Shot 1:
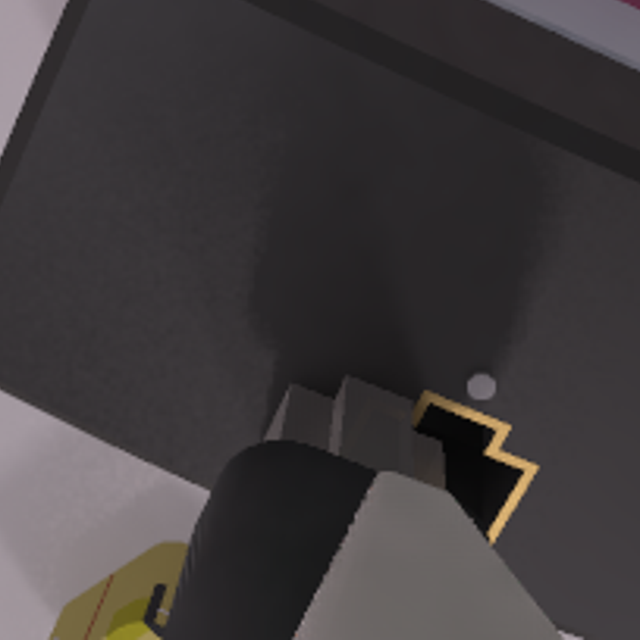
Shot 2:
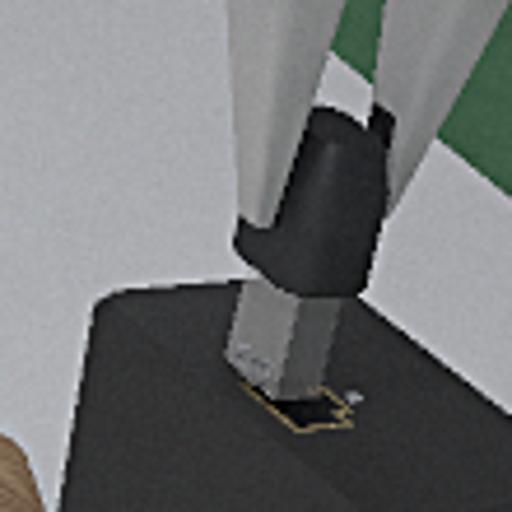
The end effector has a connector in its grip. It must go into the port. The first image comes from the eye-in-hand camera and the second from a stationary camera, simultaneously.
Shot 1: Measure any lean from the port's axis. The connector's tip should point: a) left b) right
b
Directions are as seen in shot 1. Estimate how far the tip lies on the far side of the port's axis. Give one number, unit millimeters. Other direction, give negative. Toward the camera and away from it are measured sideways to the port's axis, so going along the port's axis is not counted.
-2.0
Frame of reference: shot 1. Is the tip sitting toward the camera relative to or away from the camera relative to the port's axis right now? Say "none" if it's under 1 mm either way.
toward
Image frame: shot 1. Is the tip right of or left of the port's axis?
left
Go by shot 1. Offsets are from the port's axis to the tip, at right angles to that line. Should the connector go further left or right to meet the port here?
right
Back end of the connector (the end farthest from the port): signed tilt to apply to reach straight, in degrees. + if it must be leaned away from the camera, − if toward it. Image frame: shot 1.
3°
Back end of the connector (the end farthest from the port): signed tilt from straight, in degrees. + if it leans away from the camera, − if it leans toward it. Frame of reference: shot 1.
-3°
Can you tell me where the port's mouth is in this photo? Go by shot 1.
(429, 476)
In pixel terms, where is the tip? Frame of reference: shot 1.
(348, 448)
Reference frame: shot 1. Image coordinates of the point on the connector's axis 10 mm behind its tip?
(343, 512)
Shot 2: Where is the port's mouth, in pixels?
(296, 405)
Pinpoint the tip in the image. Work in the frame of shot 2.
(270, 380)
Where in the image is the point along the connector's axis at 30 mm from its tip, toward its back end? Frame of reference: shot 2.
(325, 159)
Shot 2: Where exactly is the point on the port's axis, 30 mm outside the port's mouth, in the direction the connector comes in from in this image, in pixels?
(338, 181)
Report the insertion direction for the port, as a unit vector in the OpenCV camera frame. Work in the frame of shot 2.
[-0.19, 0.95, 0.24]
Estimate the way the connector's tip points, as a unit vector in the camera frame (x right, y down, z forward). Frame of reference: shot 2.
[-0.25, 0.94, 0.22]
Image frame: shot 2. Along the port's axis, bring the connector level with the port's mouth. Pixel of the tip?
(269, 384)
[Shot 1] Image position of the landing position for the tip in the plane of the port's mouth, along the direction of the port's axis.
(349, 445)
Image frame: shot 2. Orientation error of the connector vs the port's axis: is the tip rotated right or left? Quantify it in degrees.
left, 3°
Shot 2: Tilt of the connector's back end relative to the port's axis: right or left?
right
